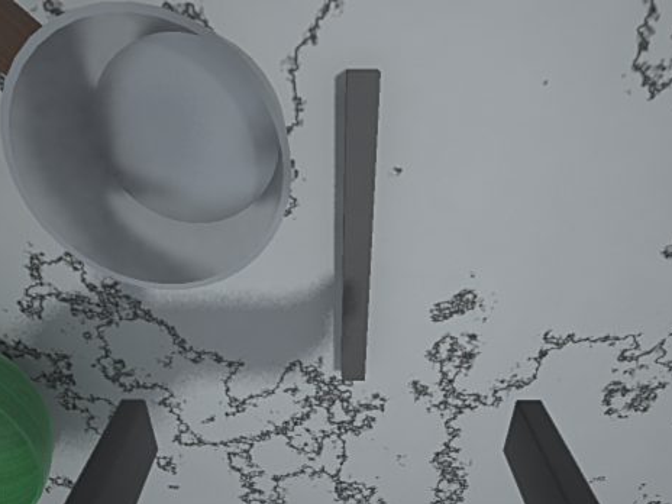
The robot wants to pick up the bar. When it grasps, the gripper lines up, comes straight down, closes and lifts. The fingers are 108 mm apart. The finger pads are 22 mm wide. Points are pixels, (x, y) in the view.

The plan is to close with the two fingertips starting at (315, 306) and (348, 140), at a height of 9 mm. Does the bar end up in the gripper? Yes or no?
No
